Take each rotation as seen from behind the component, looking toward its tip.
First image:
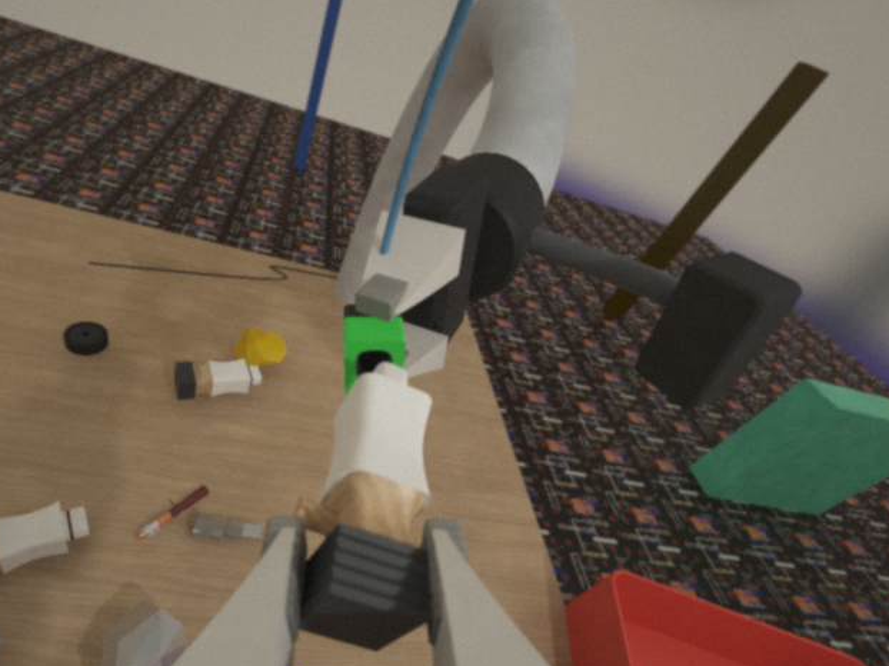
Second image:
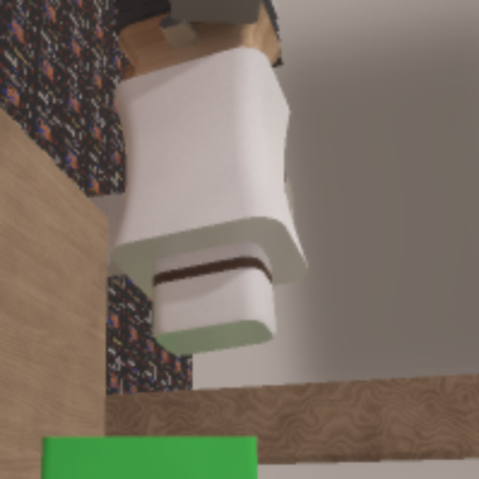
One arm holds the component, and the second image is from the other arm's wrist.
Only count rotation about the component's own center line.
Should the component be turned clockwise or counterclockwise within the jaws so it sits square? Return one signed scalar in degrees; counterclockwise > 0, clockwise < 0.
23

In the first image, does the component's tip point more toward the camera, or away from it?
away

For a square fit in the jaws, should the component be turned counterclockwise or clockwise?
counterclockwise
